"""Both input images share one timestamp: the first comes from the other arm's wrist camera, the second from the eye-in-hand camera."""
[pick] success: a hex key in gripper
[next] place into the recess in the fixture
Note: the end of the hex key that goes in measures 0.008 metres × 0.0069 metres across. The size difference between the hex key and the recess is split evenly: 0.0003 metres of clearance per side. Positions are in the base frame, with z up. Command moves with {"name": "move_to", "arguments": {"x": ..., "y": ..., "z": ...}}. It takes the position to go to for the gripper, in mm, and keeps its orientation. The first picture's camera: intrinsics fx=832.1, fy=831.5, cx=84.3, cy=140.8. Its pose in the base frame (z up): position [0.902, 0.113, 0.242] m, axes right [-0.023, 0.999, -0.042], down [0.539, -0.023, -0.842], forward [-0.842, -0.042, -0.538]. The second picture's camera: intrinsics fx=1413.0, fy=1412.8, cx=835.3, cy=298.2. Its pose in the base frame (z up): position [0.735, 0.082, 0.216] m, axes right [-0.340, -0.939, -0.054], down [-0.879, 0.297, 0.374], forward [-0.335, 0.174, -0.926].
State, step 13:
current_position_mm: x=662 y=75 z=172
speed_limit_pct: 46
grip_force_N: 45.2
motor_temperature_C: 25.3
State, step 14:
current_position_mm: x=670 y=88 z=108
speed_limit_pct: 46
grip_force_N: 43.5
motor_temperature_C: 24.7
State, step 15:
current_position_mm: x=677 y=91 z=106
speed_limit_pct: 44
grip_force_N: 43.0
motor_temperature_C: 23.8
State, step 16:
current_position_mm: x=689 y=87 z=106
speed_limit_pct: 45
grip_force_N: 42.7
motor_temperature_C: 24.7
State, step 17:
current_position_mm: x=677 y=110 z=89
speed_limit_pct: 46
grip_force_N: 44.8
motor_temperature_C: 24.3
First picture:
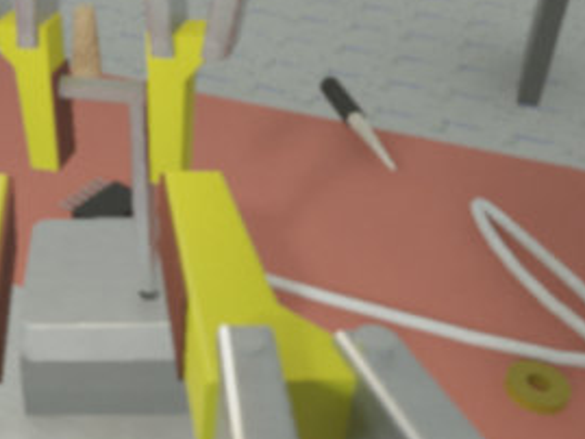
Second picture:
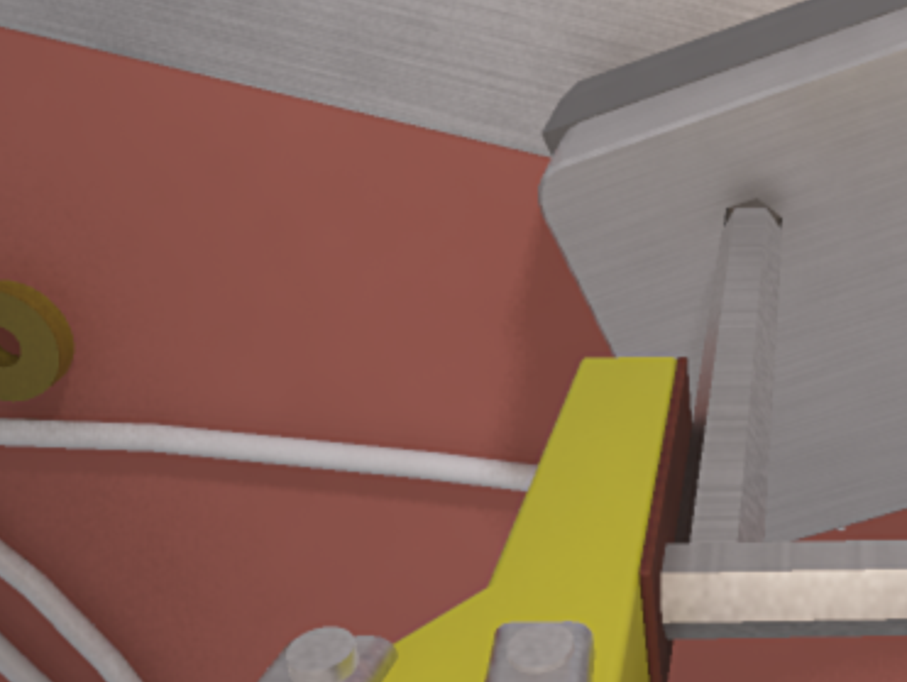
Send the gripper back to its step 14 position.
{"name": "move_to", "arguments": {"x": 670, "y": 88, "z": 108}}
